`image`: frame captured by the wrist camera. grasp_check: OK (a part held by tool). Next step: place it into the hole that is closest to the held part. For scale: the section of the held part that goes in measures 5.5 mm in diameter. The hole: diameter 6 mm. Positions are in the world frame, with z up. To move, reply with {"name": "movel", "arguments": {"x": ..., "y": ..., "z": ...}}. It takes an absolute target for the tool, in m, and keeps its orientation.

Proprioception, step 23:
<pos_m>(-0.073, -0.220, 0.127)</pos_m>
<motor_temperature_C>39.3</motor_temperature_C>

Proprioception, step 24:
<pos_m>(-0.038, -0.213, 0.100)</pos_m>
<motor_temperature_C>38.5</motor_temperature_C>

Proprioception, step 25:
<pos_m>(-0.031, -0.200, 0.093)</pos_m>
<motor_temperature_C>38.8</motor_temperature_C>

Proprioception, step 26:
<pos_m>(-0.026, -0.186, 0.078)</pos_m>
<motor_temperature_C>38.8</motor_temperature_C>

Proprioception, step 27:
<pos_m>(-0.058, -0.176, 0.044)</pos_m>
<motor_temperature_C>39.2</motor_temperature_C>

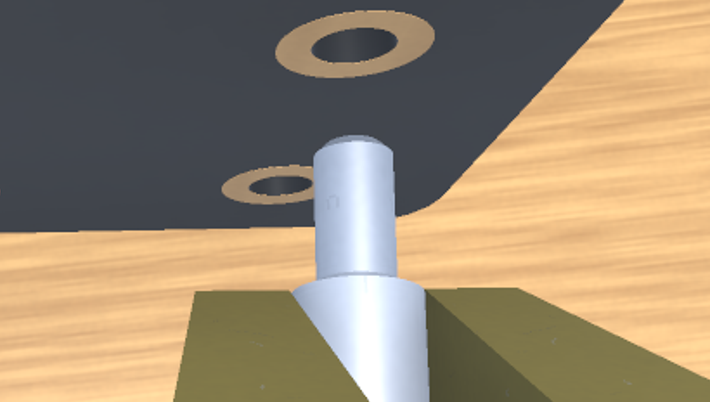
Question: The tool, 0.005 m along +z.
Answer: {"name": "movel", "arguments": {"x": -0.058, "y": -0.176, "z": 0.049}}
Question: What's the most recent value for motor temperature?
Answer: 39.2 C
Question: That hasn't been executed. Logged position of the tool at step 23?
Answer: (-0.073, -0.220, 0.127)
